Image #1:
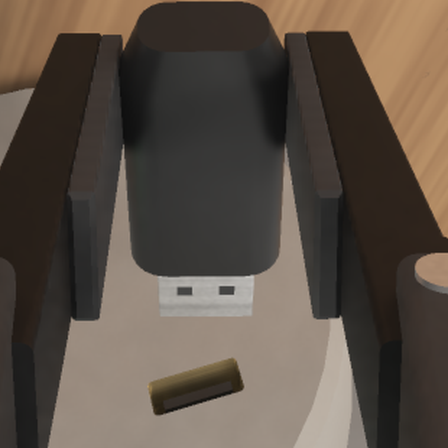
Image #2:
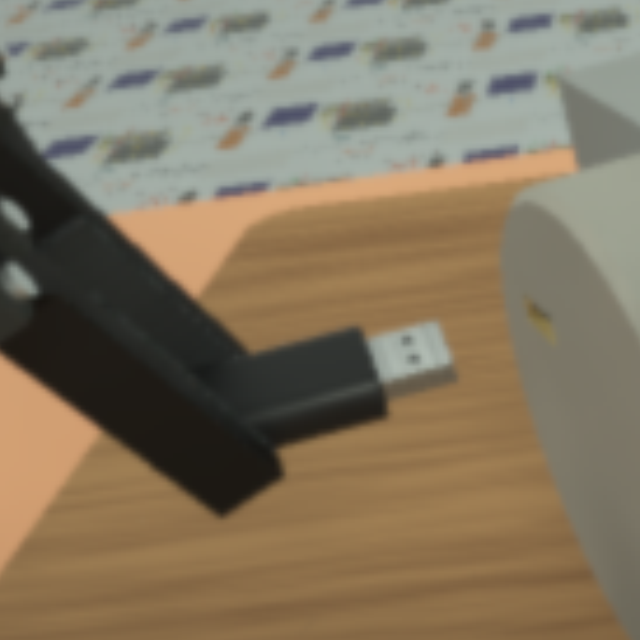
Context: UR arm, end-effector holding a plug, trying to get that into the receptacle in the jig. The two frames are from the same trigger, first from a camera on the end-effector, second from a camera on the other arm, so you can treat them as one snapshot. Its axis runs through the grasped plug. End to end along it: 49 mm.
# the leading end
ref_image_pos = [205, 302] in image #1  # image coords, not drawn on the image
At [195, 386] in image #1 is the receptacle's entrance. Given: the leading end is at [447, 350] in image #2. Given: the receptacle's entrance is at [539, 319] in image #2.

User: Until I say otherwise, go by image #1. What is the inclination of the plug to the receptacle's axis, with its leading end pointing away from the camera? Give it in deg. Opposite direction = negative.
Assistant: 0

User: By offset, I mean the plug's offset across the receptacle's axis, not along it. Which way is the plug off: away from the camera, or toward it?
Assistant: away

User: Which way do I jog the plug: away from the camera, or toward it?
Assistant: toward

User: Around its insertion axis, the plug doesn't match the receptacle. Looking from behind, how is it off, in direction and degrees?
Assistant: Clockwise by 13°

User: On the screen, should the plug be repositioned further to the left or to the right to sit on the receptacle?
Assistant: It should be repositioned further to the left.

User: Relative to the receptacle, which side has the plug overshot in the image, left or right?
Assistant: Right

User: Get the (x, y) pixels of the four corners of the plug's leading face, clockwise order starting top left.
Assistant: [160, 288], [251, 287], [252, 317], [159, 317]

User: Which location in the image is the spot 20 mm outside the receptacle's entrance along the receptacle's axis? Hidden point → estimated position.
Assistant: [174, 303]

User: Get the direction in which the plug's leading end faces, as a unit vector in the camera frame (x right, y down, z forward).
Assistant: [0.01, 0.78, 0.62]

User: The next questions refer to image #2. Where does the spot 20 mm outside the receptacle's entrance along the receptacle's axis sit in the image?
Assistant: [424, 357]

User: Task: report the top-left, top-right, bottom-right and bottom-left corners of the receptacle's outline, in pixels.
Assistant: [523, 293], [549, 317], [556, 346], [529, 320]

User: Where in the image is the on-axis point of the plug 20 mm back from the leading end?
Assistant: [326, 383]

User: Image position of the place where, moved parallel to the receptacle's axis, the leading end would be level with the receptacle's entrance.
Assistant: [533, 322]

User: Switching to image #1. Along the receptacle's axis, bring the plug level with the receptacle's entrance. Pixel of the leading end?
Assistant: [220, 365]
